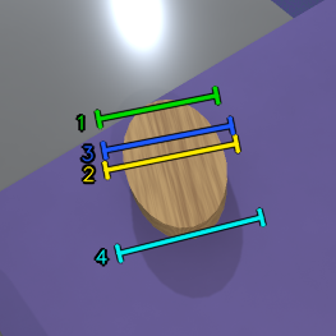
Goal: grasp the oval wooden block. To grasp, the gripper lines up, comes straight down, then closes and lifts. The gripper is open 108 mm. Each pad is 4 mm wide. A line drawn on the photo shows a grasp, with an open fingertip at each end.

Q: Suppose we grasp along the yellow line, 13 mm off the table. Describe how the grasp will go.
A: It's held firmly, and lifts cleanly.
